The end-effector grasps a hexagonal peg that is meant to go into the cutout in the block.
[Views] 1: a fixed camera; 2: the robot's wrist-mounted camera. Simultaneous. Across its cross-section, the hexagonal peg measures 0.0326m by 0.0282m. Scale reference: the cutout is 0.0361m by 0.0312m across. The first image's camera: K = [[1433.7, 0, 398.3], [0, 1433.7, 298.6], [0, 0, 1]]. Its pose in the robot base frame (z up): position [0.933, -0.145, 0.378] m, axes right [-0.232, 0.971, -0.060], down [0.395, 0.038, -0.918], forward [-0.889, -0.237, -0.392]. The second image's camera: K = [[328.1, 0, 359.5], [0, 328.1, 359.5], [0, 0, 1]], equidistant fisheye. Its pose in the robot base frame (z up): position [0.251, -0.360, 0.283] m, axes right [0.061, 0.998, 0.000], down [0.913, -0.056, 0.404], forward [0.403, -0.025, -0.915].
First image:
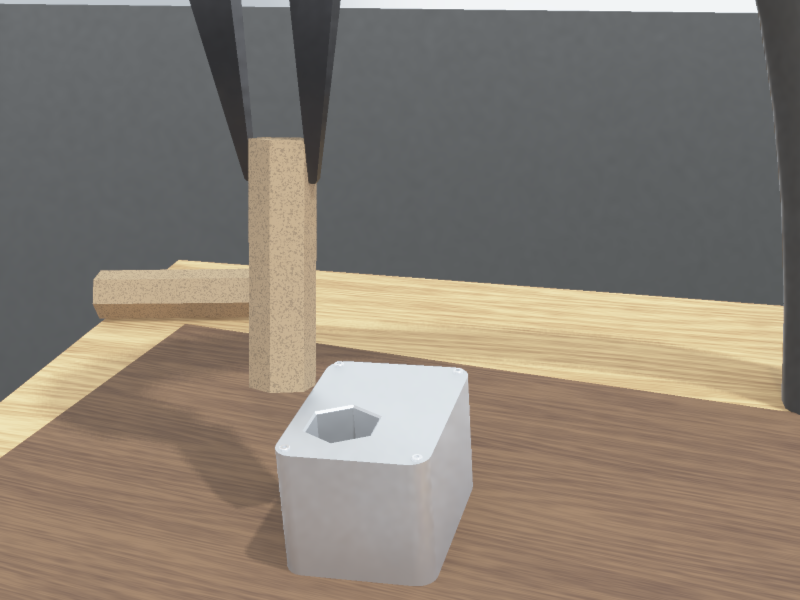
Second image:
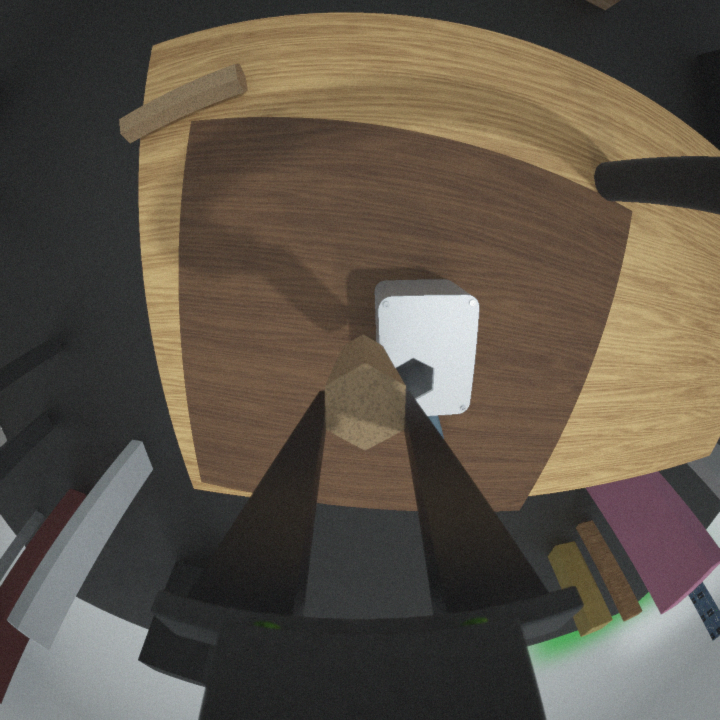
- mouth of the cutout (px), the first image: [342, 423]
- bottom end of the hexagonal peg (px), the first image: [282, 386]
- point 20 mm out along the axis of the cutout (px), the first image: [339, 385]
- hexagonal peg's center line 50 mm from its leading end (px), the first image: [282, 284]
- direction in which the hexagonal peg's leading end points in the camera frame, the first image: [-0.01, 0.99, 0.16]
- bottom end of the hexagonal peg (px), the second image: [363, 357]
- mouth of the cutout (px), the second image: [412, 380]
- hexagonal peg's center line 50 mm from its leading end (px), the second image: [363, 370]
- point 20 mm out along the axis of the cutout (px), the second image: [416, 393]
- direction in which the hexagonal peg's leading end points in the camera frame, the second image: [0.00, -0.16, 0.99]
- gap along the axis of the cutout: 5.5 mm
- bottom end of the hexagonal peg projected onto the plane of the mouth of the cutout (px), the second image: [362, 354]
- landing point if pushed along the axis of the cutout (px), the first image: [283, 396]
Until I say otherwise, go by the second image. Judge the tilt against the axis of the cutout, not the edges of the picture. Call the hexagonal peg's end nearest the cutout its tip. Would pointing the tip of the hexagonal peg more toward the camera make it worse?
No
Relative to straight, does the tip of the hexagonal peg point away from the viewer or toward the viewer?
away
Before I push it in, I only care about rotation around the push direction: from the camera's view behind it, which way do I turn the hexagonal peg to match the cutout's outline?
Counterclockwise
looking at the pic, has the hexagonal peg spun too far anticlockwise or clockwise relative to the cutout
clockwise
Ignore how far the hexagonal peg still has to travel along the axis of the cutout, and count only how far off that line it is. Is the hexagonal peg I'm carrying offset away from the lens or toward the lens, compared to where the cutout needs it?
It's offset toward the lens.
